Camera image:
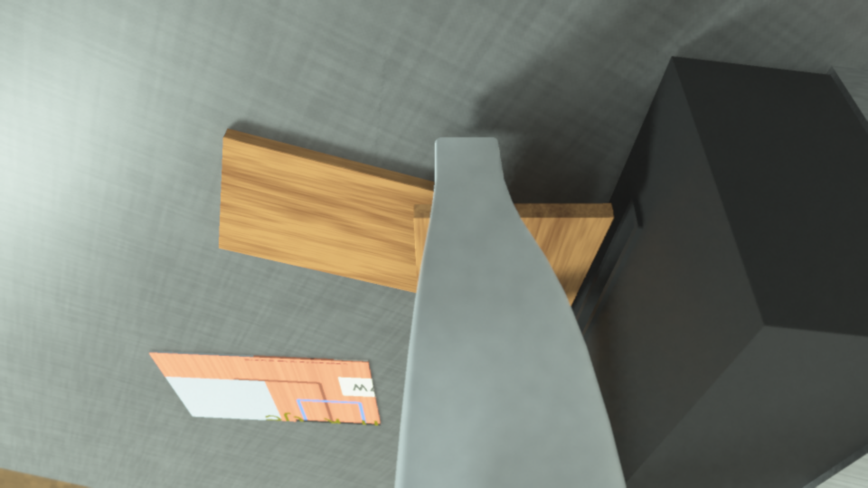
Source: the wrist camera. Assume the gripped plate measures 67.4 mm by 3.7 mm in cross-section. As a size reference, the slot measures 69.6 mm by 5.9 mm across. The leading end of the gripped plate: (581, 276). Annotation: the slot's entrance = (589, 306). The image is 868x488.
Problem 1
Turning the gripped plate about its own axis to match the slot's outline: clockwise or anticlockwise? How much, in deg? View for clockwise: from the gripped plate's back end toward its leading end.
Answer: 12° anticlockwise
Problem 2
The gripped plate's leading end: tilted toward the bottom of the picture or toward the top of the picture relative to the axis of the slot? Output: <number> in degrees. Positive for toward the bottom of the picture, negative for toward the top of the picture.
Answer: -6
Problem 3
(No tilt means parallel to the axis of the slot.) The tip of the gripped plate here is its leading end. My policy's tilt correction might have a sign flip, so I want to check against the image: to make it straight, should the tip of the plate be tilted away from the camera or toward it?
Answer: The tip should be tilted away from the camera.
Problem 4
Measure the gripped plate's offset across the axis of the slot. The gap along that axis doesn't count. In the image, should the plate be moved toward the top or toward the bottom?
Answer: Bottom
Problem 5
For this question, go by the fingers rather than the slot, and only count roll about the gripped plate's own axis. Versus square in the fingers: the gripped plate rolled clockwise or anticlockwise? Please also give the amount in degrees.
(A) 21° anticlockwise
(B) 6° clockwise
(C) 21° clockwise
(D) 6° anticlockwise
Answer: C
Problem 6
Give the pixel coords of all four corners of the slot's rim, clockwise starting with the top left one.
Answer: (630, 208), (634, 226), (559, 379), (557, 362)
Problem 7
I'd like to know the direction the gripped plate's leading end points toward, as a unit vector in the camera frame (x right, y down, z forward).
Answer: [1.00, 0.00, 0.00]
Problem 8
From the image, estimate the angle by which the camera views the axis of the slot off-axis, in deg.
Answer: 74
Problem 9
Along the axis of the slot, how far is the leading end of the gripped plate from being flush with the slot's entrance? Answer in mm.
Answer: 2.7 mm
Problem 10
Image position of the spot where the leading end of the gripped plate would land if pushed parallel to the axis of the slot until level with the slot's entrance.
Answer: (591, 278)
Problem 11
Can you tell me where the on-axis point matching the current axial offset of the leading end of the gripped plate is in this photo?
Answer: (579, 304)
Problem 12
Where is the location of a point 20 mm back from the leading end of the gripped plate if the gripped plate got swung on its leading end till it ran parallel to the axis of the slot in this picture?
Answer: (508, 268)
